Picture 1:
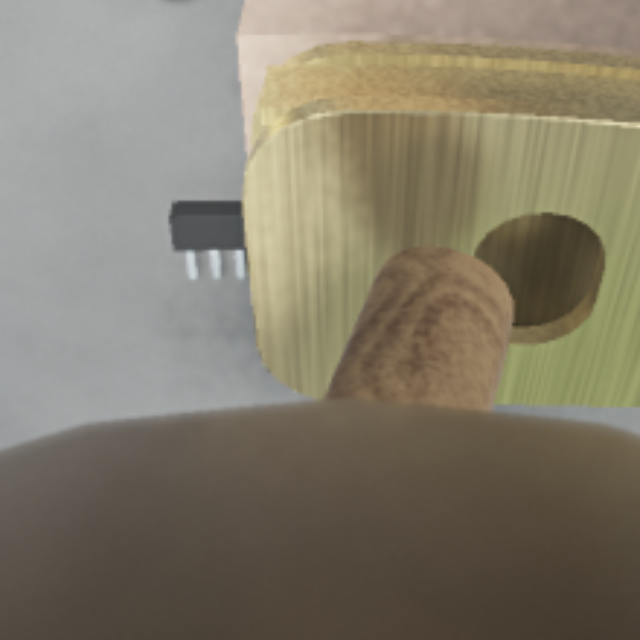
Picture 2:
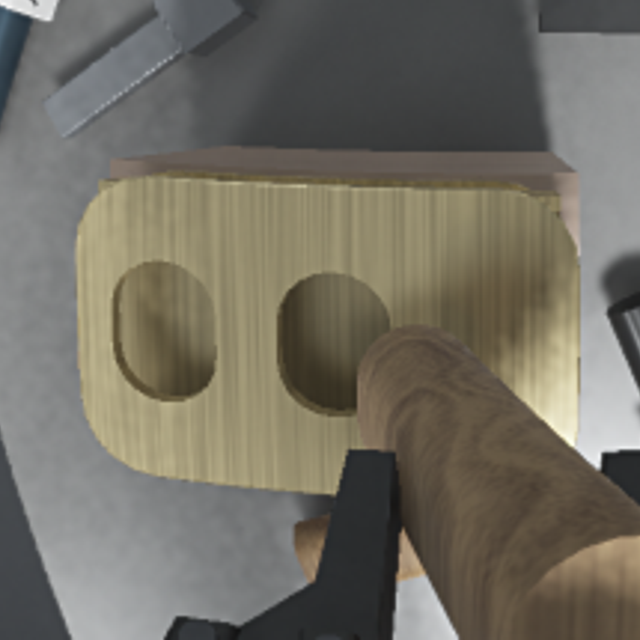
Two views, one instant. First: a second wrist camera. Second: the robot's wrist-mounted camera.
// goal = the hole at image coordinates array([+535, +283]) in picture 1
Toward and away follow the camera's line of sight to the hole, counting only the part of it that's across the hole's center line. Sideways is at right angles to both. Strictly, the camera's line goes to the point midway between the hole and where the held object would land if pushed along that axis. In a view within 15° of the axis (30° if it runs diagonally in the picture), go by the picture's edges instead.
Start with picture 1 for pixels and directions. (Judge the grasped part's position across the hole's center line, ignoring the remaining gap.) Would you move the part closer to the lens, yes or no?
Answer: No
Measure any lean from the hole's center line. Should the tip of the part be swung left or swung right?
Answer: It should be swung left.
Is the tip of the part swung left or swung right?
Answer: It's swung right.
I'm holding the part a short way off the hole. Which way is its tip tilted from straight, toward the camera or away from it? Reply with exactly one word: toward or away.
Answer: away
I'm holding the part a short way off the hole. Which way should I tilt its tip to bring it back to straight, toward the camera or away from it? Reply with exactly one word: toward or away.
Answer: toward
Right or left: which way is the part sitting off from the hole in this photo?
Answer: left
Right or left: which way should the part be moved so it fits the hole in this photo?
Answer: right
